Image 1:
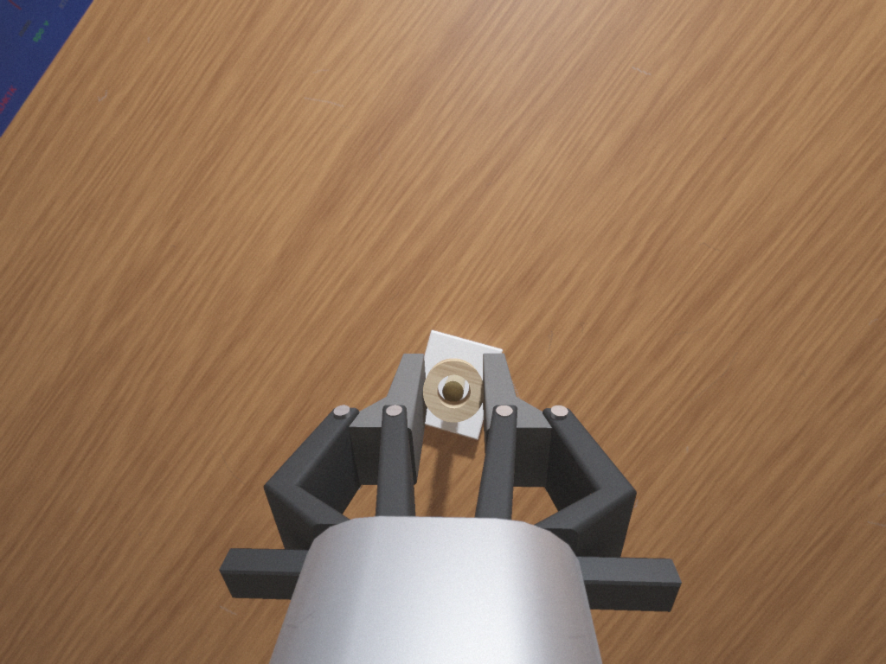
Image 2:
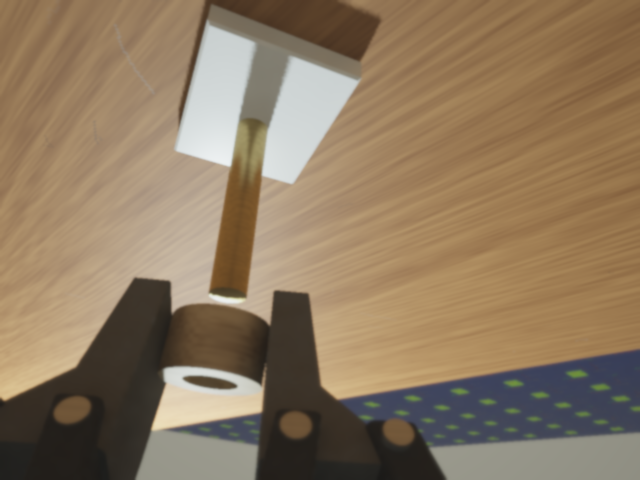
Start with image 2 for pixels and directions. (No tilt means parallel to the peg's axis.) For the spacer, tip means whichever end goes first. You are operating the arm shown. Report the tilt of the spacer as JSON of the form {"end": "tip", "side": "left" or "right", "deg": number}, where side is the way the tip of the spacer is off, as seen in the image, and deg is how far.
{"end": "tip", "side": "right", "deg": 3}
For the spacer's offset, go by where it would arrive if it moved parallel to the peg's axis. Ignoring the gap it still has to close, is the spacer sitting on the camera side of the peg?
No
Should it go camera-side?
Yes.
